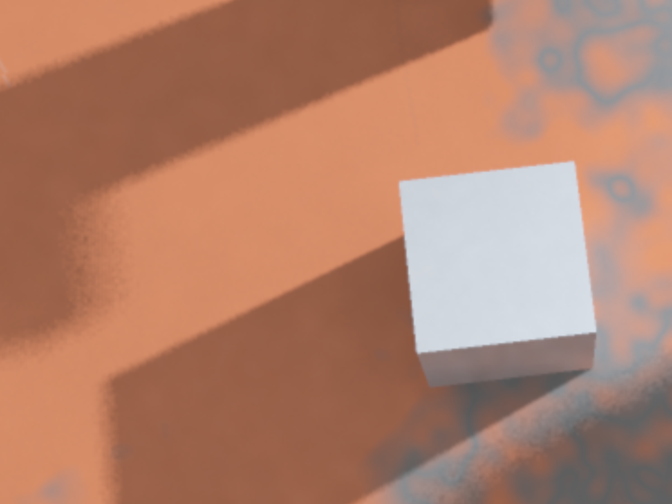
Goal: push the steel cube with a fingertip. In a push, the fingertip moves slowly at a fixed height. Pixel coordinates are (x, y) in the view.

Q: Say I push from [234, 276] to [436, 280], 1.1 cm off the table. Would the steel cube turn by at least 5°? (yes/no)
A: no

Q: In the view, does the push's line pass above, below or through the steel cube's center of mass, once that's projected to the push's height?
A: Through it

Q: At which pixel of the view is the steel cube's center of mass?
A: [499, 278]

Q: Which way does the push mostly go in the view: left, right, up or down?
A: right
